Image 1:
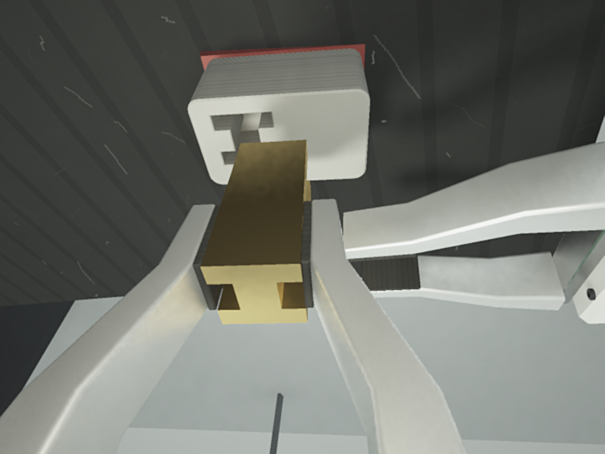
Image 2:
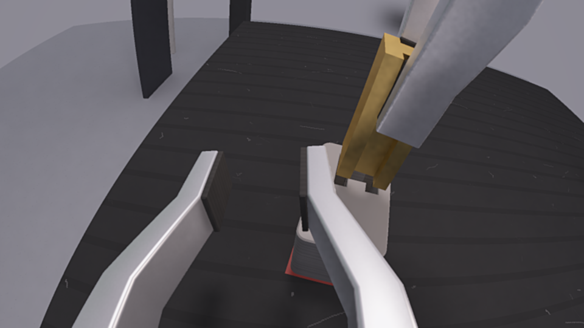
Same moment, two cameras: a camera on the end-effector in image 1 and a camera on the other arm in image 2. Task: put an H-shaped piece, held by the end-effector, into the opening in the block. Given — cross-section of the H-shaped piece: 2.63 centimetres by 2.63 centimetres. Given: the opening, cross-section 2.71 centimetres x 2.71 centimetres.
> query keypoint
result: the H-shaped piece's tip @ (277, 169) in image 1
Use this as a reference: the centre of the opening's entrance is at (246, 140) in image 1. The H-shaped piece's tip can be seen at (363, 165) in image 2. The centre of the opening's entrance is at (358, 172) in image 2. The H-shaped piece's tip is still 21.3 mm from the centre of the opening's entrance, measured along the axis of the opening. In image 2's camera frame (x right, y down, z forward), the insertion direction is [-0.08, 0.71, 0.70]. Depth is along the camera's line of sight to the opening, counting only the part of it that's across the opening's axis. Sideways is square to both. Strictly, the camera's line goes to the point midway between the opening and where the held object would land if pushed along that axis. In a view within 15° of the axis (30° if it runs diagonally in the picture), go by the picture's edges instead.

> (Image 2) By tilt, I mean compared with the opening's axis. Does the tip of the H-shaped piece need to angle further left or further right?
Further right

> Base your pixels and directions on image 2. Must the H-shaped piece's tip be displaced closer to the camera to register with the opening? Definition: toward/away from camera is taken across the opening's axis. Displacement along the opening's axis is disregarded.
no

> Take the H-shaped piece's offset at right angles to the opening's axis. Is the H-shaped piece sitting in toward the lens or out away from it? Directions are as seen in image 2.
in
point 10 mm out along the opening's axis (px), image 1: (243, 153)
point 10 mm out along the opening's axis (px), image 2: (362, 161)
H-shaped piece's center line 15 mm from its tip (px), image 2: (373, 144)
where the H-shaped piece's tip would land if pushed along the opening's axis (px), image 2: (354, 191)
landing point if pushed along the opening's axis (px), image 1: (280, 140)
